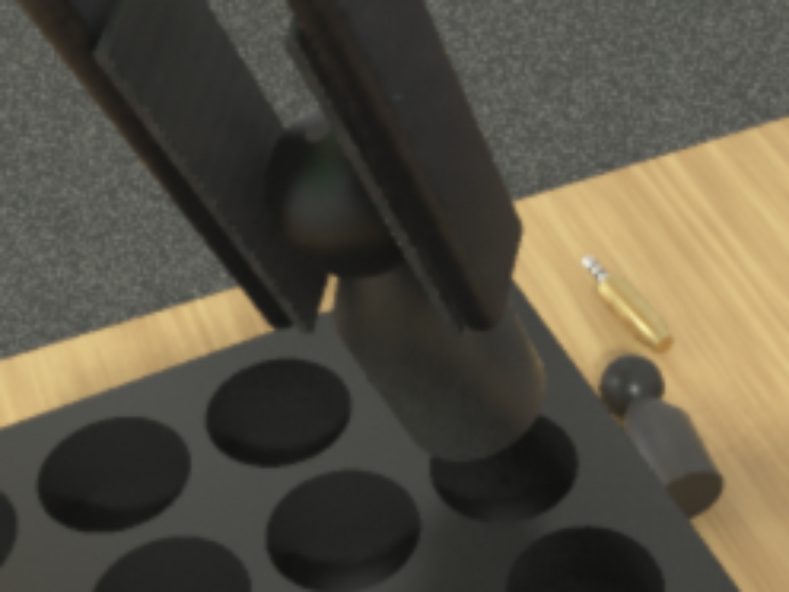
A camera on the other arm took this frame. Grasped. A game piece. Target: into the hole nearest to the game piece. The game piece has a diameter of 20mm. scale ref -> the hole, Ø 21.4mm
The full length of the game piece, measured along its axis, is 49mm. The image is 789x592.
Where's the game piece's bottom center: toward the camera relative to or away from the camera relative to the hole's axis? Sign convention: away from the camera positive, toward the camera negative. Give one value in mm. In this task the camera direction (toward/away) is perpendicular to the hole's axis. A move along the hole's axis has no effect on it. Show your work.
Bottom at (474, 397), hole at (503, 464)
Gap along the axis ≈ 15.7 mm
Pushed straight in, it lands at (482, 472)
Its miss has a component of 6.3 px toward the camera
Scale that way ≈ 5.42 px/mm
Offset = 6.3 / 5.42 = 1.2 mm
Final answer: -1.2
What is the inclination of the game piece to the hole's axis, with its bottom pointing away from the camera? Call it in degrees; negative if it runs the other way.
8
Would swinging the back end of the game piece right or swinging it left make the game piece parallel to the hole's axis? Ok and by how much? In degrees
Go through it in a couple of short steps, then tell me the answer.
Bottom at (474, 397)
30 mm back along its center line: (389, 254)
If it were straight, that would be at (455, 218)
The difference has a component of 68.6 px left
At about 8.86 px/mm, that's 68.6 / 8.86 = 7.7 mm
Its back end leans asin(7.7 / 30) = 15° that way, so its bottom points right
Final answer: Right, 15°
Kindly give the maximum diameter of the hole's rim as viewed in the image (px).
149 px
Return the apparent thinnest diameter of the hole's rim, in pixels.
115 px
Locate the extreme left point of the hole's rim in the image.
(429, 470)
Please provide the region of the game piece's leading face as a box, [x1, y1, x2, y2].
[407, 337, 542, 459]
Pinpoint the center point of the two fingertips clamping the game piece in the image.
(397, 279)
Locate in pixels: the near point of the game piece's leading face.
(482, 457)
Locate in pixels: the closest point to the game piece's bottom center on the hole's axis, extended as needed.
(497, 388)
